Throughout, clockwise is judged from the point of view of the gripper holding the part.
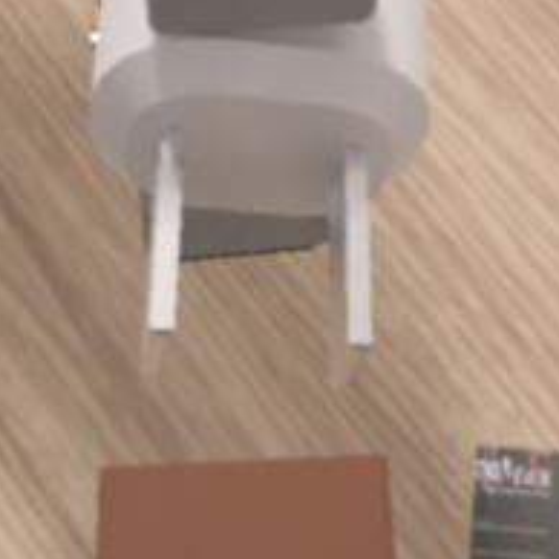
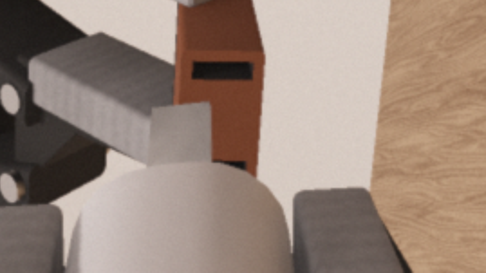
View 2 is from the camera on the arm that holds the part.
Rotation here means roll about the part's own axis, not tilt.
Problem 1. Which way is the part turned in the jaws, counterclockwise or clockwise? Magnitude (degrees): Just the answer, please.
counterclockwise, 5°
